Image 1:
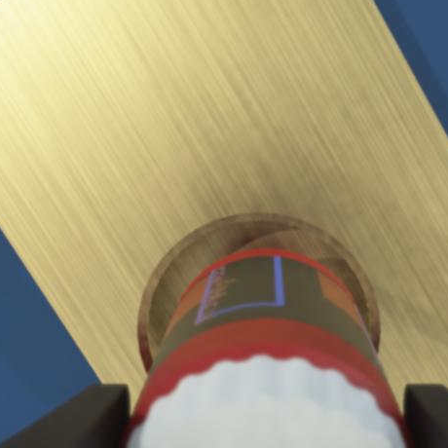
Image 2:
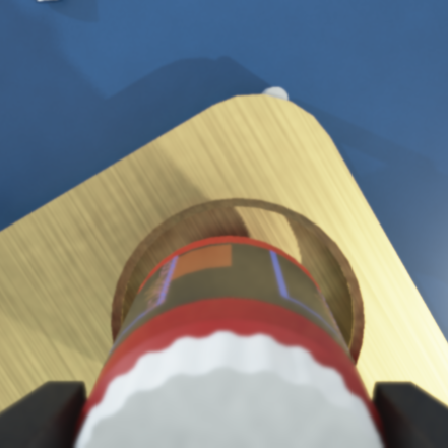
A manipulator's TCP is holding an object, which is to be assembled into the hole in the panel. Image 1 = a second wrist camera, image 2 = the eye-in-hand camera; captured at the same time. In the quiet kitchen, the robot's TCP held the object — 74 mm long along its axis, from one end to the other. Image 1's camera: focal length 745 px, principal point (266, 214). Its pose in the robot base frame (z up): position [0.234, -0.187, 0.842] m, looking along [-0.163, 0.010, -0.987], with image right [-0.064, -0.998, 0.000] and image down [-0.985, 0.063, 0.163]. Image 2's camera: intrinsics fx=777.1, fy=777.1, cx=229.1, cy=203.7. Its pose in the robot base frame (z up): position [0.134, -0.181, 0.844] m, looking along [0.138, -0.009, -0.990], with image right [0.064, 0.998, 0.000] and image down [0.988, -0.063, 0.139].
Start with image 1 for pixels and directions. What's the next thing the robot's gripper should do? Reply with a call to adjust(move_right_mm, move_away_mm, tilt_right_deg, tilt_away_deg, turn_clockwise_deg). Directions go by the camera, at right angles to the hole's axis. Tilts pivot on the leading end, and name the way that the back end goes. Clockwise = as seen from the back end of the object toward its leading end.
adjust(-1.7, 0.2, 0, 0, 0)
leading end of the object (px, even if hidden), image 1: (266, 340)
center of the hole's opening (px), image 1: (258, 332)
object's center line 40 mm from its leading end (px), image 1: (266, 423)
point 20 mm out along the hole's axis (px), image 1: (257, 365)
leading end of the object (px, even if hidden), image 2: (229, 332)
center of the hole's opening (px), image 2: (237, 323)
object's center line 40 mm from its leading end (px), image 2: (229, 411)
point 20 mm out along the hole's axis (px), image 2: (239, 355)
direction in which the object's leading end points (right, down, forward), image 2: [0.00, -0.14, 0.99]
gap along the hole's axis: 5.4 mm
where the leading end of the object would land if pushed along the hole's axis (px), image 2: (229, 324)
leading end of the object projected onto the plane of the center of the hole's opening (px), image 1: (266, 331)
